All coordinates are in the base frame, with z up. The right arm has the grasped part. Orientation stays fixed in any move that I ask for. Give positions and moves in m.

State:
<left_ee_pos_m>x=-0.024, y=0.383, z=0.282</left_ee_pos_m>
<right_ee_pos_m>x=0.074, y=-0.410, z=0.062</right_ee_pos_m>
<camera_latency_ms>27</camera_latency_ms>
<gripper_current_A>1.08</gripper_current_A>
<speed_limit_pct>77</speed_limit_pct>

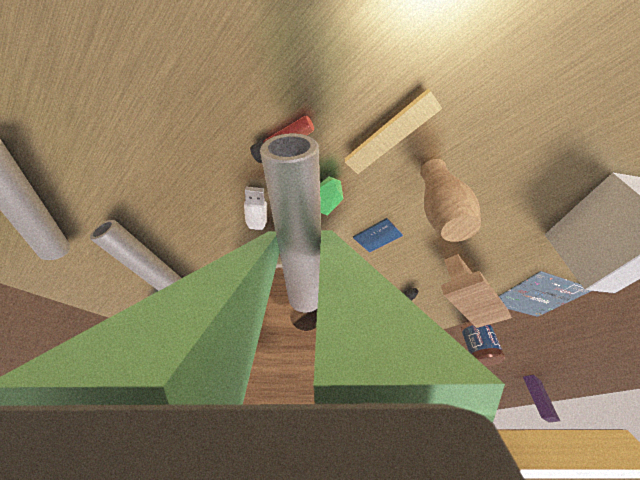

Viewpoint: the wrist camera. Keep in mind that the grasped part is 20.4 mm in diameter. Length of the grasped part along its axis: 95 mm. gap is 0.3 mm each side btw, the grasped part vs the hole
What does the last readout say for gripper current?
1.08 A

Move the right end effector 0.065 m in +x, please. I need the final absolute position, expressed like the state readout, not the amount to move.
x=0.139, y=-0.410, z=0.062
